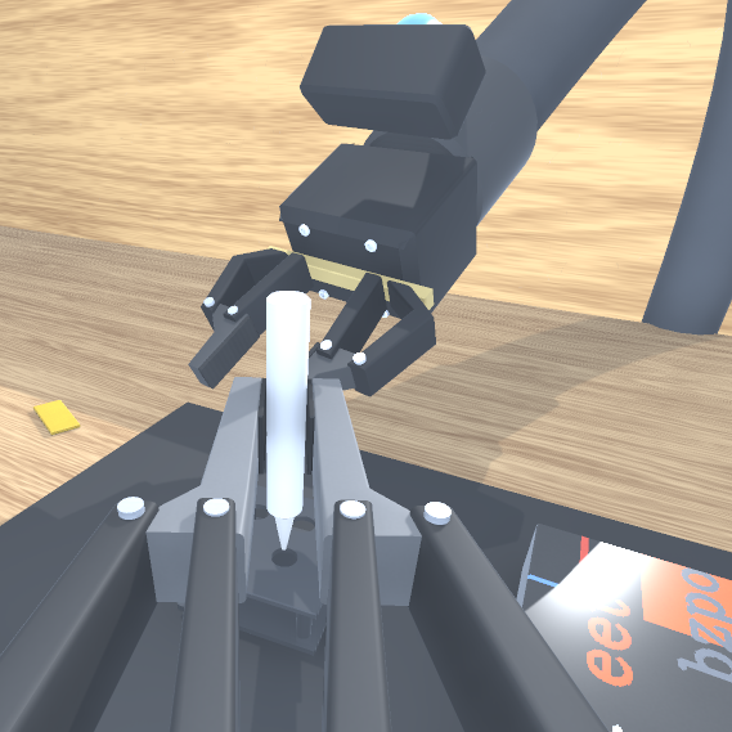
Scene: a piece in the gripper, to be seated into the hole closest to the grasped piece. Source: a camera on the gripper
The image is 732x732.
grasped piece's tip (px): (283, 548)
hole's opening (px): (284, 557)
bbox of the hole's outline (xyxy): [271, 547, 297, 566]
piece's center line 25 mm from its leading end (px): (285, 488)
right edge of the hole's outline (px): (297, 557)
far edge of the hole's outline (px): (284, 547)
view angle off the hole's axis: 46.1 degrees
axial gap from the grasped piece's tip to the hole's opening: 2.1 mm
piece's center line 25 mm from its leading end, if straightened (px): (285, 488)
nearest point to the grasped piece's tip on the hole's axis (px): (284, 552)
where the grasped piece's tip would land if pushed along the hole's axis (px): (283, 553)

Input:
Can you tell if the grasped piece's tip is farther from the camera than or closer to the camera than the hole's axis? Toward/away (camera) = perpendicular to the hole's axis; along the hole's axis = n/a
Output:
farther
